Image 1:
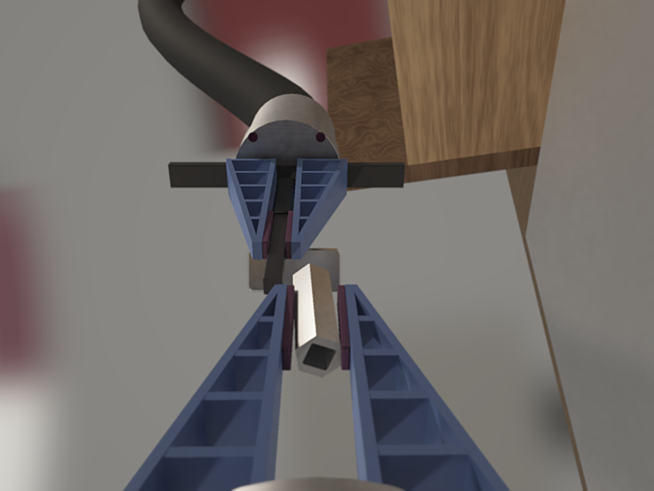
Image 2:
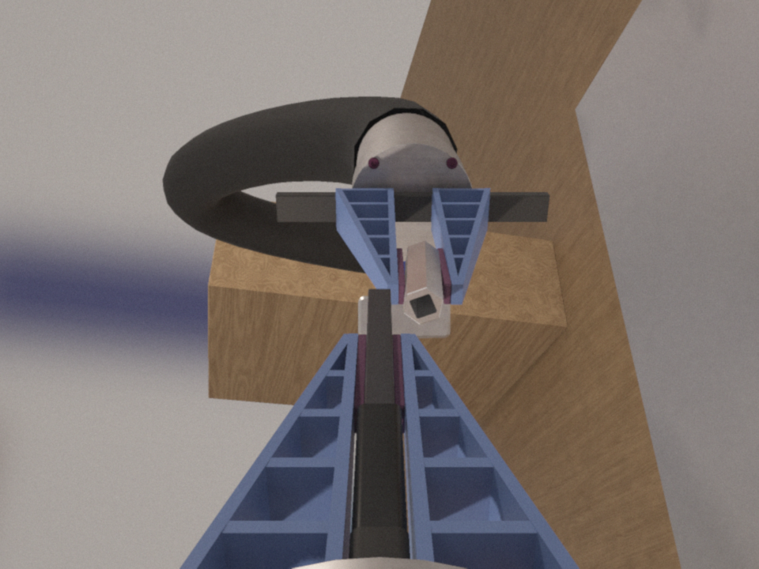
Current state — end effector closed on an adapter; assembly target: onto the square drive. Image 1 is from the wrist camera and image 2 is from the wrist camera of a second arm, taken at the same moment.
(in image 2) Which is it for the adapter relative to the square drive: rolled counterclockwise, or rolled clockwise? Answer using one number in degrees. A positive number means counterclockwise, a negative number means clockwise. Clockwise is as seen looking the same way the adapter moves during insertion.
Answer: -23
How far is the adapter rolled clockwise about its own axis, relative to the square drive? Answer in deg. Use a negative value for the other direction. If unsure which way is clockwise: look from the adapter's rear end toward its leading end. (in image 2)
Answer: 23
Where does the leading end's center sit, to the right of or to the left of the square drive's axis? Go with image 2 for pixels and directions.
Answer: right
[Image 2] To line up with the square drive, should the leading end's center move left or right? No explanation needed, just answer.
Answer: left
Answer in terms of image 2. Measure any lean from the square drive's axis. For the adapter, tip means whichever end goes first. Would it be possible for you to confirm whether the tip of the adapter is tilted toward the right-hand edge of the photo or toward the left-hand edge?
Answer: It is tilted toward the left-hand edge.
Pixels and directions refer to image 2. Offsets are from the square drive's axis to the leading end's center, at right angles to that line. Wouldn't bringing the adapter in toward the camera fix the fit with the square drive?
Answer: Yes
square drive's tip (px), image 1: x=272, y=286
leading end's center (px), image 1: x=312, y=281
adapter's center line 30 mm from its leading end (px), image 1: x=317, y=335
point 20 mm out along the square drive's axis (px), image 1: x=268, y=318
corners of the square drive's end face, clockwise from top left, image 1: x=262, y=278, x=282, y=277, x=282, y=294, x=263, y=294
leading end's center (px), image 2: x=423, y=306
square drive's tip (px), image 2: x=379, y=298
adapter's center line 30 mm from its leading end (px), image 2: x=422, y=267
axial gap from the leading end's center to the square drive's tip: 11 mm
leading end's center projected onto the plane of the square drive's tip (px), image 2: x=425, y=323
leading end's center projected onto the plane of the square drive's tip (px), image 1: x=312, y=265
